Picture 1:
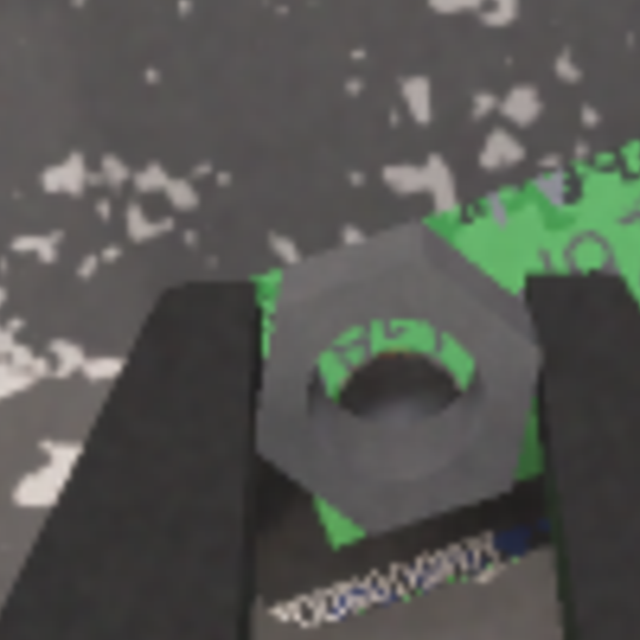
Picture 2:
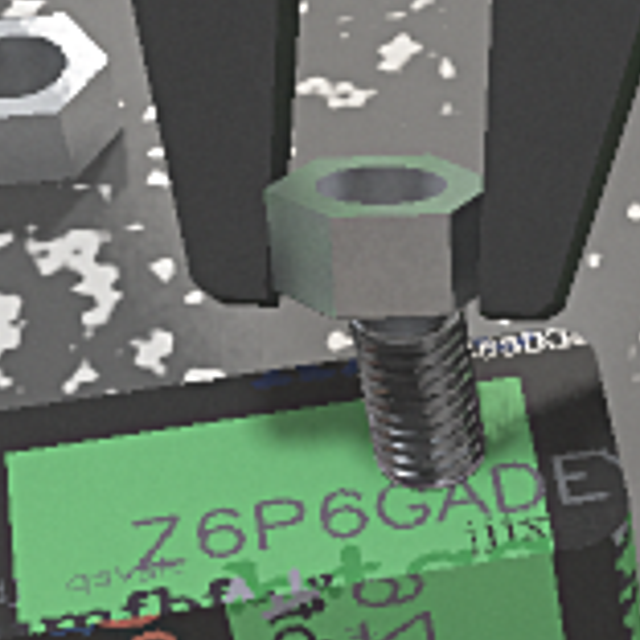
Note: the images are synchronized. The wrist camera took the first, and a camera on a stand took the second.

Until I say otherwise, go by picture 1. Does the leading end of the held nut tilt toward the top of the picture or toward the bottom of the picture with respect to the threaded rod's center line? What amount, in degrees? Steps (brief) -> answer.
Leading end at [394, 351]
10 mm back along its center line: [395, 400]
If it were straight, that would be at [394, 349]
The difference has a component of 51.8 px toward the bottom of the picture
At about 13.87 px/mm, that's 51.8 / 13.87 = 3.7 mm
Its back end leans asin(3.7 / 10) = 22° that way, so its leading end points toward the top of the picture
Answer: 22 deg up

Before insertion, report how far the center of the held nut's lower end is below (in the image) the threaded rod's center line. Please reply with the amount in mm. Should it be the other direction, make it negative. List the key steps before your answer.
Leading end at [394, 351], threaded rod at [400, 418]
Gap along the axis ≈ 6.3 mm
Pushed straight on, it lands at [394, 353]
Its miss has a component of 65.5 px toward the top of the picture
Scale that way ≈ 12.05 px/mm
Offset = 65.5 / 12.05 = 5.4 mm
Answer: -5.4

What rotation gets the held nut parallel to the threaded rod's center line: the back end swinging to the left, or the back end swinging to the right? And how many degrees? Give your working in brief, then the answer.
Leading end at [394, 351]
10 mm back along its center line: [395, 400]
If it were straight, that would be at [394, 349]
The difference has a component of 1.5 px to the right
At about 14.0 px/mm, that's 1.5 / 14.0 = 0.1 mm
Its back end leans asin(0.1 / 10) = 1° that way, so its leading end points to the left
Answer: 1 deg left

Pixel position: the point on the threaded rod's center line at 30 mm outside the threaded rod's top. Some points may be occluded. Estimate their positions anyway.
[402, 431]

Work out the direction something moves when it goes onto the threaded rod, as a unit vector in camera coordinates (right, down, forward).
[-0.08, 0.25, 0.97]

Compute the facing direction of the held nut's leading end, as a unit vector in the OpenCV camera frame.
[-0.08, -0.13, 0.99]

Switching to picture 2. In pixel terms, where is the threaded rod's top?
[404, 300]

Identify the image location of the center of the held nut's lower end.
[387, 287]

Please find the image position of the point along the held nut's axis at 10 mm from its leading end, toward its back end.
[381, 187]

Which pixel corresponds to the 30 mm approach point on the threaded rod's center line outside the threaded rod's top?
[359, 51]

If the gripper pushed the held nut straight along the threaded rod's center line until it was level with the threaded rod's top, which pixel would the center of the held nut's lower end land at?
[396, 336]
